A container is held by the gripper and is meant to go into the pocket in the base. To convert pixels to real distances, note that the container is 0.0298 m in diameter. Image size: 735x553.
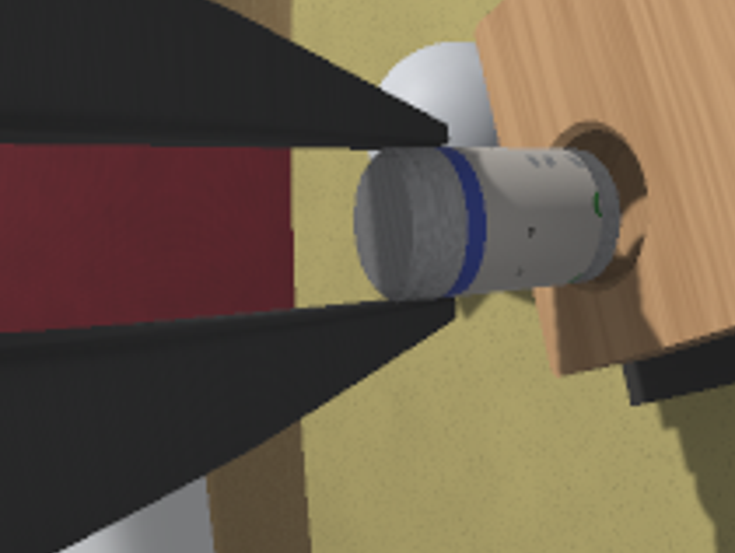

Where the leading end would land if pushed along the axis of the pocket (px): (586, 215)
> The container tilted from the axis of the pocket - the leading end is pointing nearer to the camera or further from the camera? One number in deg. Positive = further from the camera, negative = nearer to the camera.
0
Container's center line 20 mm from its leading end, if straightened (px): (509, 219)
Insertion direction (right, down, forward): [0.83, -0.02, 0.55]
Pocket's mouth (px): (587, 206)
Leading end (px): (581, 215)
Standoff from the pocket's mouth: 0.2 cm
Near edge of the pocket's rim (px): (642, 203)
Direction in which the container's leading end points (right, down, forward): [0.83, -0.02, 0.56]
